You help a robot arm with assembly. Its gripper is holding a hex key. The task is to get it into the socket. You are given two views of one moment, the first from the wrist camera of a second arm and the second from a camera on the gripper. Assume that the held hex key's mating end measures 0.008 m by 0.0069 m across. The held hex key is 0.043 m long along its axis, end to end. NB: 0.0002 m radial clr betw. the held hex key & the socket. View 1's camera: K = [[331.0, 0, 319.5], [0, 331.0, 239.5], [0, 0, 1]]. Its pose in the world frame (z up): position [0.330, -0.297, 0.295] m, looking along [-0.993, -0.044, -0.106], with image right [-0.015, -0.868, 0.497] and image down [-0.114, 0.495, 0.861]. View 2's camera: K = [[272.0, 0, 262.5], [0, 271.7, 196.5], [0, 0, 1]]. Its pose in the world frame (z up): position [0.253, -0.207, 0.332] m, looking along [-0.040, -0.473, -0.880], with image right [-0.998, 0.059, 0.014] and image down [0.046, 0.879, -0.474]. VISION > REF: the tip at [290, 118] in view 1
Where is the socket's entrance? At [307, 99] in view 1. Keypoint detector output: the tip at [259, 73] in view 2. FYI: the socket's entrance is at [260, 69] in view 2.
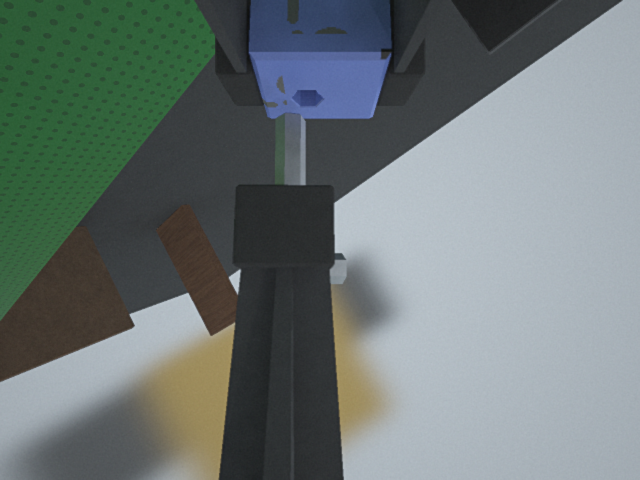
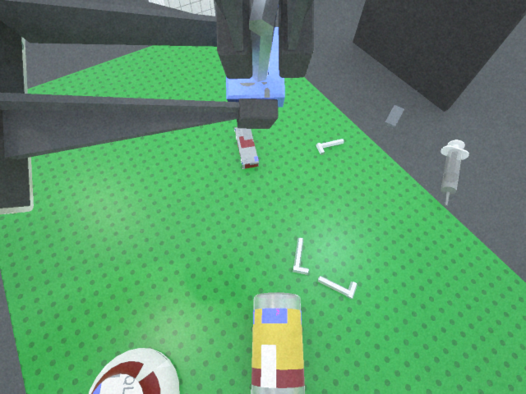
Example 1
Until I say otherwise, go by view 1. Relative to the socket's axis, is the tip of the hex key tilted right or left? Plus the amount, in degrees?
Left, 0.4 deg
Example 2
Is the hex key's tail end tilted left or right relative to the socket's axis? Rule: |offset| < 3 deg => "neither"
neither
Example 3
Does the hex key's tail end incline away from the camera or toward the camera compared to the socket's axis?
Away
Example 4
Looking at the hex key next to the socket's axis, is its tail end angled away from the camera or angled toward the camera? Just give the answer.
Away
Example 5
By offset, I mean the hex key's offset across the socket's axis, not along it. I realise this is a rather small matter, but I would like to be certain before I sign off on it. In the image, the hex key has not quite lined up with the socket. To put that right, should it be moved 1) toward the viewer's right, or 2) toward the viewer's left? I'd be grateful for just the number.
1
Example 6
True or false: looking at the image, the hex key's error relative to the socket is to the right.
False
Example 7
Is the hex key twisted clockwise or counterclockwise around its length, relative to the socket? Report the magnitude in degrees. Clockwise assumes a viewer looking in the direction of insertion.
Clockwise, 14.3 deg
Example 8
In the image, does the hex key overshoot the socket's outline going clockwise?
Yes.
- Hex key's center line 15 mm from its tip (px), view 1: [290, 173]
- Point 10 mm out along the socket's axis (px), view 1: [307, 133]
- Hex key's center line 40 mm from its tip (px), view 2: [264, 13]
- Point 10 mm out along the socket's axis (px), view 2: [259, 58]
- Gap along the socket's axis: 6 mm
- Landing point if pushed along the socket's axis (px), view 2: [259, 79]
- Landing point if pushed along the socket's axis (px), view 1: [291, 98]
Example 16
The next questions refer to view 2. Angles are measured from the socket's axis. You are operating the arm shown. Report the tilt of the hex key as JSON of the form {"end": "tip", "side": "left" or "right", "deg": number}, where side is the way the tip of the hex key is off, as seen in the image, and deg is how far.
{"end": "tip", "side": "left", "deg": 3.5}
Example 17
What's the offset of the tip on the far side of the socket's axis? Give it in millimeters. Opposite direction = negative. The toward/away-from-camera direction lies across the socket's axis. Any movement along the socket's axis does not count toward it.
-4
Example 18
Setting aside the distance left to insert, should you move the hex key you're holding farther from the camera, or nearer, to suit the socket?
Farther
